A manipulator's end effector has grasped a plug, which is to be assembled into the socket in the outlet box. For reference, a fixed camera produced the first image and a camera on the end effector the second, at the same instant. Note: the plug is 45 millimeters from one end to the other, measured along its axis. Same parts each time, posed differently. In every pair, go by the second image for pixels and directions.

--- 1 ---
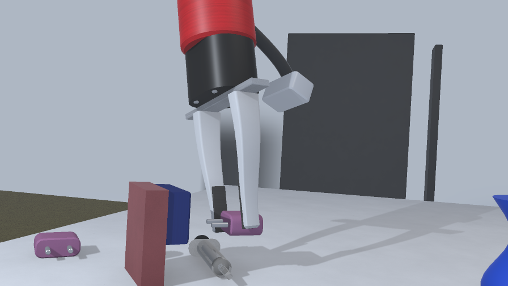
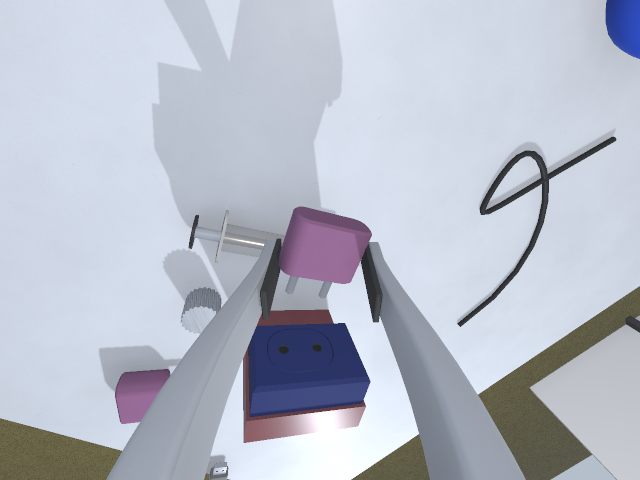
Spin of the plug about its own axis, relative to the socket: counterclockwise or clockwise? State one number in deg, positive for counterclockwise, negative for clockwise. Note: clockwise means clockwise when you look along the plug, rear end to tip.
-1.1

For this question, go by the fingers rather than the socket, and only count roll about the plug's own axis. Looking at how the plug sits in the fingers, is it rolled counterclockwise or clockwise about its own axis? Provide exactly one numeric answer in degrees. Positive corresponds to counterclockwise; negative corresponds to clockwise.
+14.3

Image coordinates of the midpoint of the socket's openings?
(300, 348)

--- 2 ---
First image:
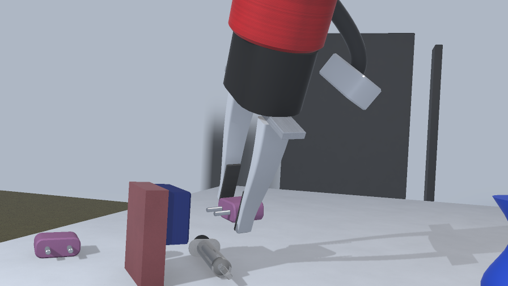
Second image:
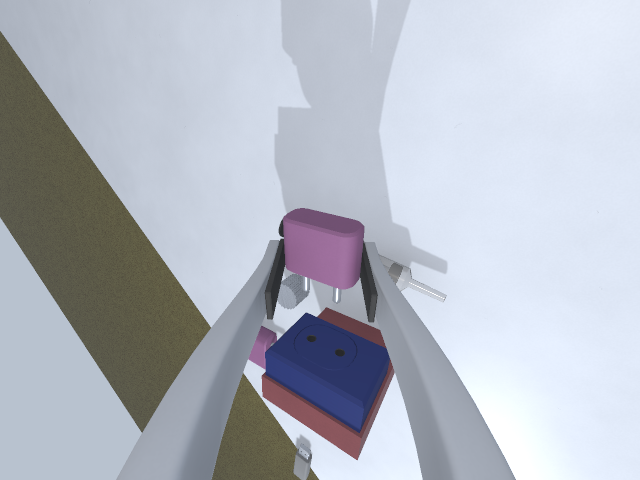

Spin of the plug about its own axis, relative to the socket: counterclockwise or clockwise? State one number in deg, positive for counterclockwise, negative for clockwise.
+1.3

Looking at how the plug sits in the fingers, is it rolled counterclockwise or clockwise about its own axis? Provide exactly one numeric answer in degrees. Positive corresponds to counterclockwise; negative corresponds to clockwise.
-28.7

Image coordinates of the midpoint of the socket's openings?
(325, 345)

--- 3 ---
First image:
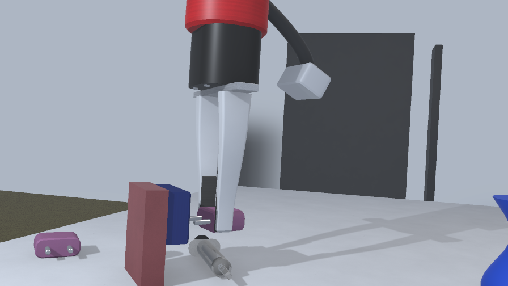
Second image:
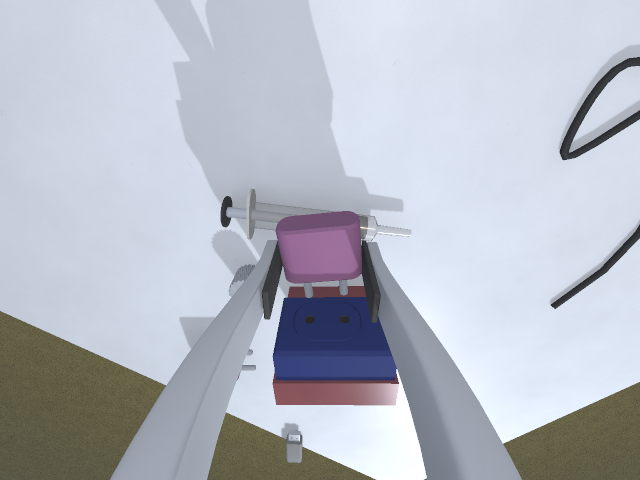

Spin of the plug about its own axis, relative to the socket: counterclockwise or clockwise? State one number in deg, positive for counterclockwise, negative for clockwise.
0.0

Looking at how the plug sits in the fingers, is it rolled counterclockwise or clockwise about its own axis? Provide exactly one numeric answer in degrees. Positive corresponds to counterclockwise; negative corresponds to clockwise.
+0.1

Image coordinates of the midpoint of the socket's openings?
(327, 319)

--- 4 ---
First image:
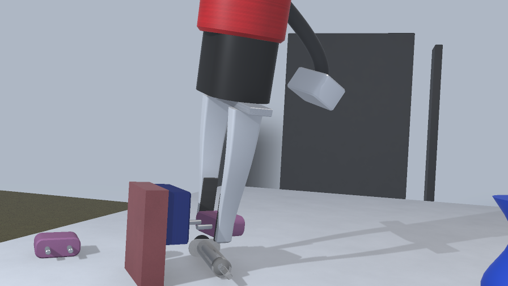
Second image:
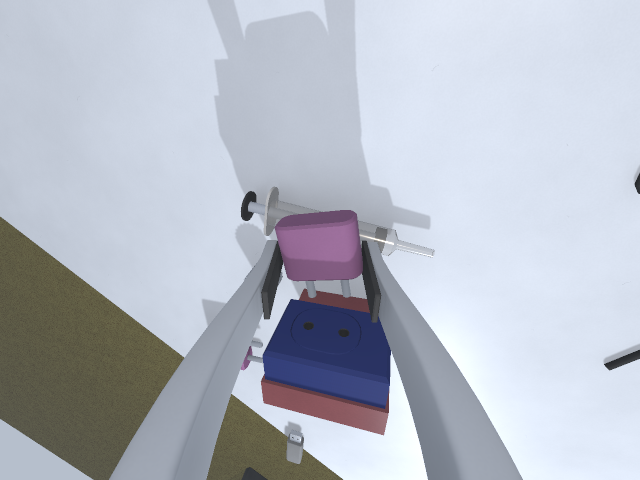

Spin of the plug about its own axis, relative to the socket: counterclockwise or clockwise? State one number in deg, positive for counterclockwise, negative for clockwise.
+2.3

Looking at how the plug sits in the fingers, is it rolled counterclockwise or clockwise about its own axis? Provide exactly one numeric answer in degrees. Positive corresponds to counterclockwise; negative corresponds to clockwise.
-10.7

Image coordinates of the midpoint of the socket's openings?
(325, 329)

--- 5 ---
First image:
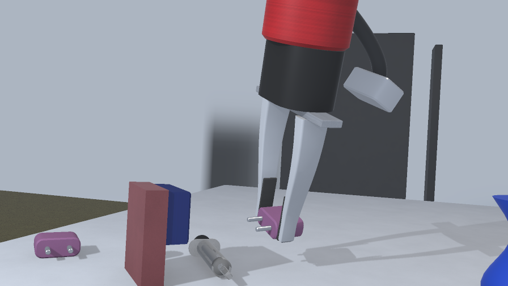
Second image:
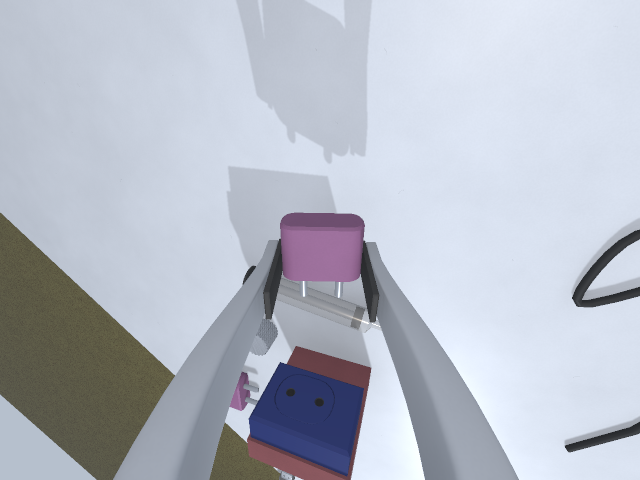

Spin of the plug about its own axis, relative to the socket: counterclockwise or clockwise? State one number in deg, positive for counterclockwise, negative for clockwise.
+17.3

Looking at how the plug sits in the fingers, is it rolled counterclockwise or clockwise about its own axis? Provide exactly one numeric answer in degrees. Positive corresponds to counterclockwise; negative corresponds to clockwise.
0.0

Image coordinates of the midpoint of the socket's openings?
(304, 397)

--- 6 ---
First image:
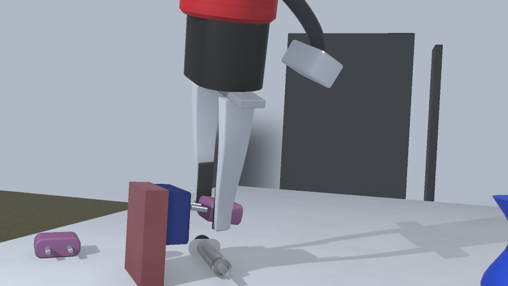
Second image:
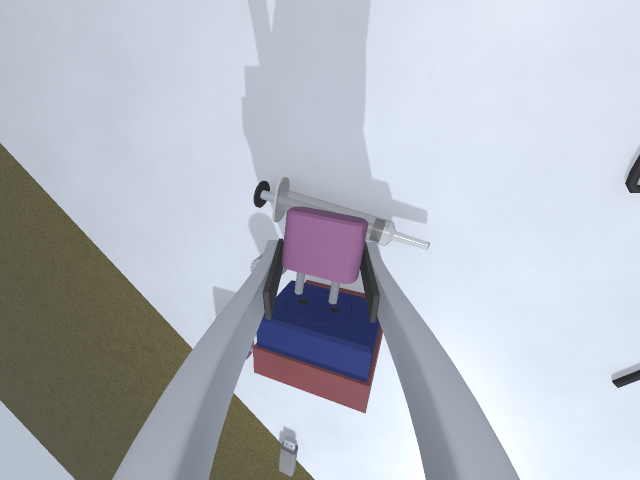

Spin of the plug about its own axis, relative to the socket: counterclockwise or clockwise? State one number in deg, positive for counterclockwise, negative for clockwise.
+2.0

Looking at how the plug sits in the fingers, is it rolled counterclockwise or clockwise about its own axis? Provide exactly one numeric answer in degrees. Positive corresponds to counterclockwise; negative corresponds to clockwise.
-16.3

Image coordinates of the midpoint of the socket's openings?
(318, 305)
